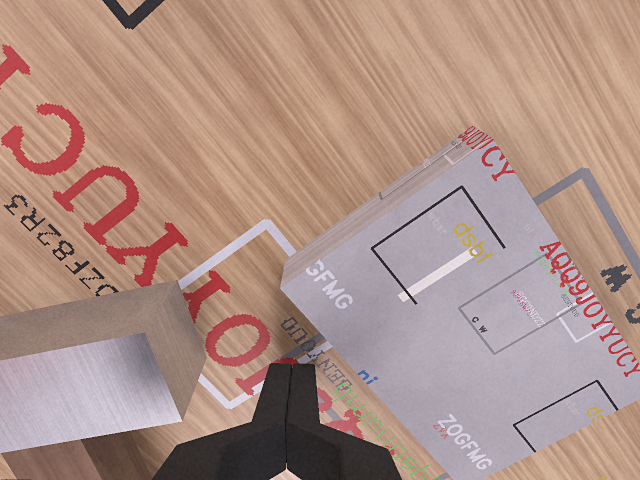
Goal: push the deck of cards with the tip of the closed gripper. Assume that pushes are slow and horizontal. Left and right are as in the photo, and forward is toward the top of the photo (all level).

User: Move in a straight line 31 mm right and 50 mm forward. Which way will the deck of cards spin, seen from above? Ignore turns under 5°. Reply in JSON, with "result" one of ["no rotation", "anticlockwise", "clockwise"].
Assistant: {"result": "clockwise"}

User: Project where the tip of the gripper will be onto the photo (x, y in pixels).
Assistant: (407, 234)

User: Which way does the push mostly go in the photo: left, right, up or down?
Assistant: up

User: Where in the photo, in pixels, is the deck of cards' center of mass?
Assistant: (466, 323)

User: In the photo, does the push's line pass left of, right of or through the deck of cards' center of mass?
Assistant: Left of it
